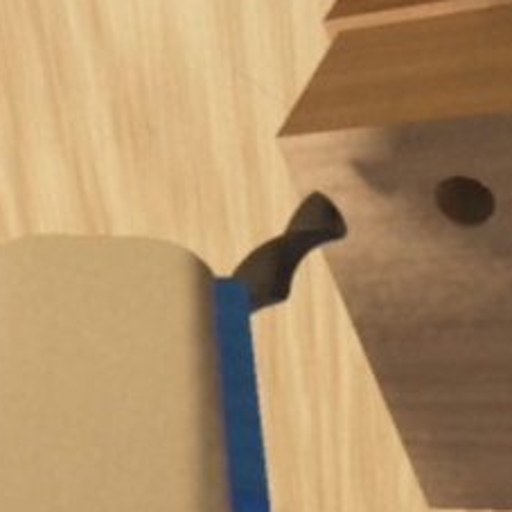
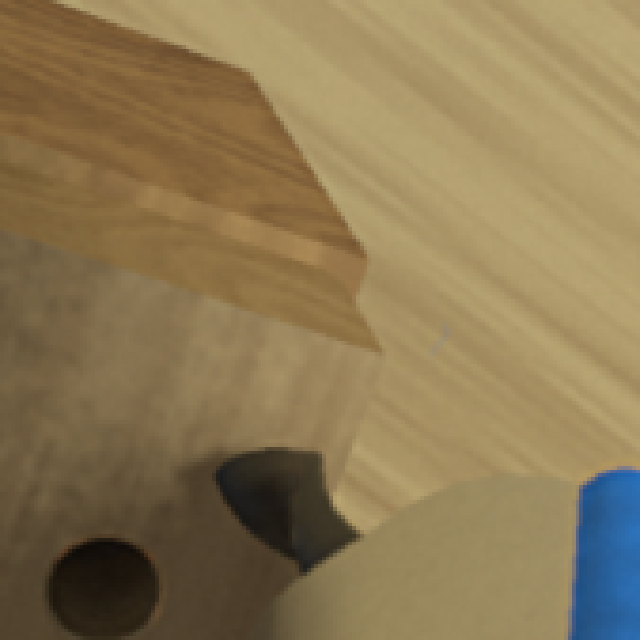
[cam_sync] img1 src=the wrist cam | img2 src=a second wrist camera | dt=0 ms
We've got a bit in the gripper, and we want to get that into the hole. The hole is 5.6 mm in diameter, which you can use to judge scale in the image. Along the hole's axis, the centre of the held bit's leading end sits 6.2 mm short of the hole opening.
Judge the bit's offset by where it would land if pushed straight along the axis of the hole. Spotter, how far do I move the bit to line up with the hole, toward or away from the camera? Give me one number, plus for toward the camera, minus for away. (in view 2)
-6.4 mm
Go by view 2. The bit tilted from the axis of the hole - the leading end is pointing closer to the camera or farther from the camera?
Closer
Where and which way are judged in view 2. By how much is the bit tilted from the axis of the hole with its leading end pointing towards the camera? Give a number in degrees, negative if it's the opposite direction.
+7
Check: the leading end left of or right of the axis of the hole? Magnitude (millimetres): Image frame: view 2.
Right, 9.0 mm
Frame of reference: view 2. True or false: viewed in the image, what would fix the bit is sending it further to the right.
False
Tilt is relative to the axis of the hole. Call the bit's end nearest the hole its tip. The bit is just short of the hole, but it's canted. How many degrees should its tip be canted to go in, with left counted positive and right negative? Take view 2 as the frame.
-12°
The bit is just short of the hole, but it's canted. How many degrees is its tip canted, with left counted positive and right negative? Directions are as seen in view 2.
+12°
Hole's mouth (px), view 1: [464, 202]
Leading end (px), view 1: [328, 214]
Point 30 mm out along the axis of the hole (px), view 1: [367, 432]
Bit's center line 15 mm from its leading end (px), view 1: [260, 284]
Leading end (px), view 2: [264, 469]
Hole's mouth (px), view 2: [104, 592]
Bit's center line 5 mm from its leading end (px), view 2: [298, 505]
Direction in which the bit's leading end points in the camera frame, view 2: [-0.46, -0.33, 0.82]
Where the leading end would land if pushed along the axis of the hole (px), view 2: [252, 436]
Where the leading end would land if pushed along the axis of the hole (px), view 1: [349, 174]
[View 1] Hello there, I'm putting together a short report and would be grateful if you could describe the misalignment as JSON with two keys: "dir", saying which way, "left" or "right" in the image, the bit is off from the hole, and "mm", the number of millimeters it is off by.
{"dir": "left", "mm": 10.7}
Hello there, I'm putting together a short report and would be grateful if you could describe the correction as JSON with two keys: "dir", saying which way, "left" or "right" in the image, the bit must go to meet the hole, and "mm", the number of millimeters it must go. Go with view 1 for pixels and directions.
{"dir": "right", "mm": 10.7}
